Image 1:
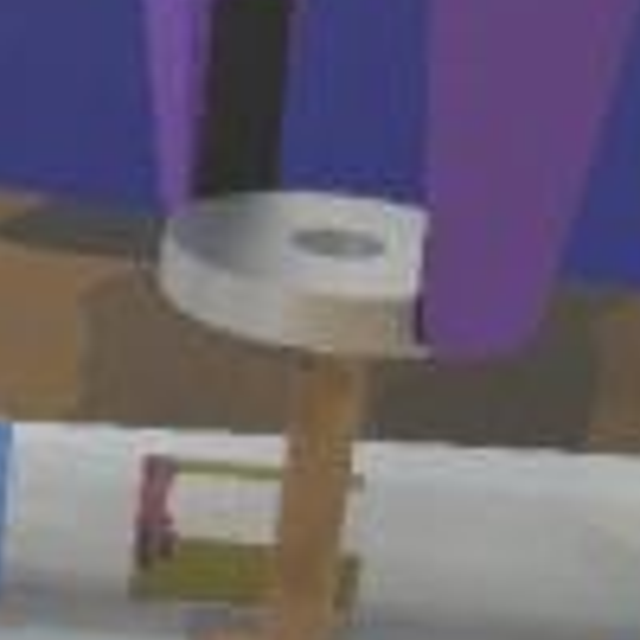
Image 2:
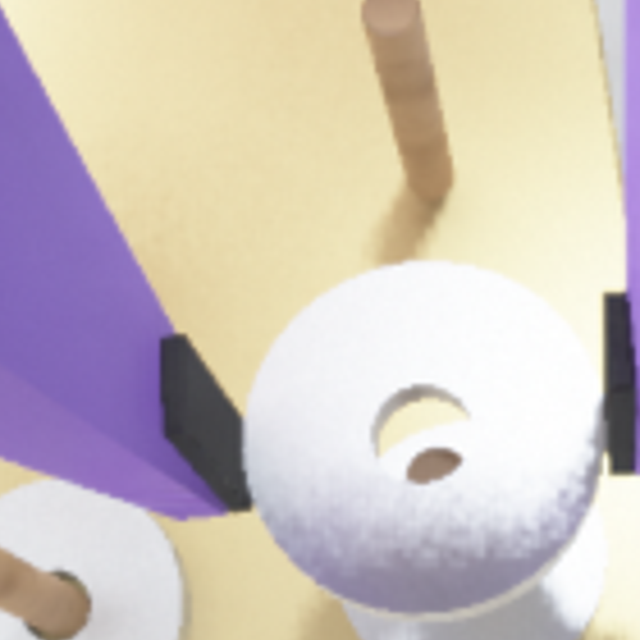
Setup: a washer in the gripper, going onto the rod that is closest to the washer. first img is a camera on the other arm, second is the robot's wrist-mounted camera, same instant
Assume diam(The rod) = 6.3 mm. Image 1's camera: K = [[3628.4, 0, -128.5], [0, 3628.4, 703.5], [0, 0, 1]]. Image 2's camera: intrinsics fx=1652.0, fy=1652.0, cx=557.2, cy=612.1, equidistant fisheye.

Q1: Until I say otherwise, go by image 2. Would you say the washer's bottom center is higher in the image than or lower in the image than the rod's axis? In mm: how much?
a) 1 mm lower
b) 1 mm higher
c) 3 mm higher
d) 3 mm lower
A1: b

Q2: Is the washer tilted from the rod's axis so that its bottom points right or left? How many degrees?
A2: 0 degrees
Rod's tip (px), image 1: (331, 361)
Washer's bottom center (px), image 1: (330, 299)
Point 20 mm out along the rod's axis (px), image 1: (359, 152)
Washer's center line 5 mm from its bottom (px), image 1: (337, 246)
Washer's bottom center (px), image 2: (428, 448)
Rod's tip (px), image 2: (437, 477)
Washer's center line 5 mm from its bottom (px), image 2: (422, 434)
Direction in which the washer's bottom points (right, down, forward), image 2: [0.02, 0.15, 0.99]
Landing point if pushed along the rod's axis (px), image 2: (435, 465)
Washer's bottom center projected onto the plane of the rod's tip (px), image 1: (322, 362)
